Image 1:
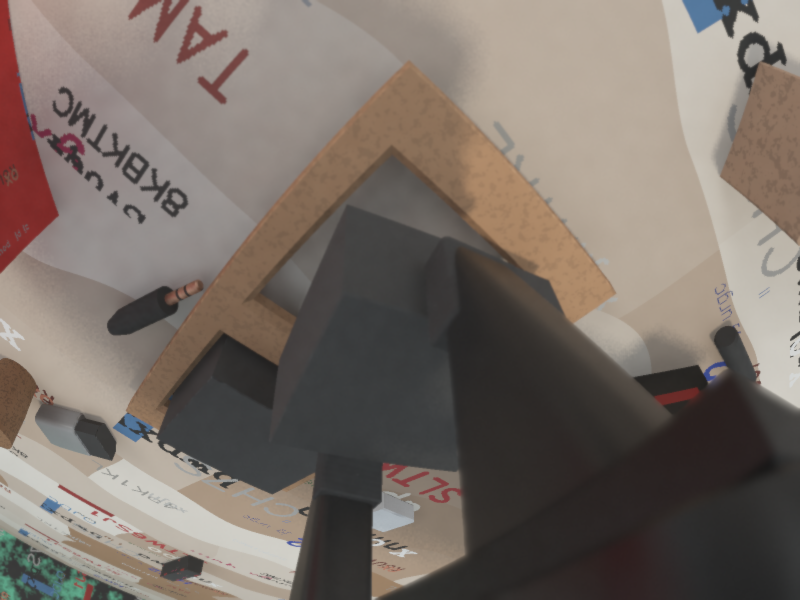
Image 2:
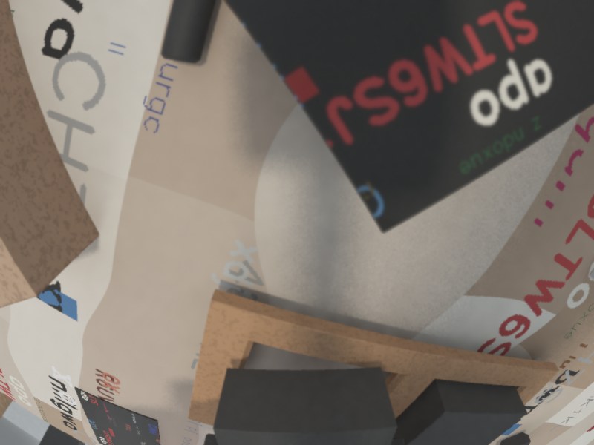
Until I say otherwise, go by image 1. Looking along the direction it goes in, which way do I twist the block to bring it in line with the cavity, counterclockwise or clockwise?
Twist it 19° clockwise.
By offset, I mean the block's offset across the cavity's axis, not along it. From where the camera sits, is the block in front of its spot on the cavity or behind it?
behind
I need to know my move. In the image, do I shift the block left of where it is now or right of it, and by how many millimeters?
Left of it, 3 mm
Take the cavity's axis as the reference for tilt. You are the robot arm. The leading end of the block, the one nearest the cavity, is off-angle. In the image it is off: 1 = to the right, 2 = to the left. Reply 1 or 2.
2
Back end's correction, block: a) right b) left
b
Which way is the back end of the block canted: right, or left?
It's canted right.
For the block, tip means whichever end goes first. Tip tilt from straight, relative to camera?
4° toward the camera.
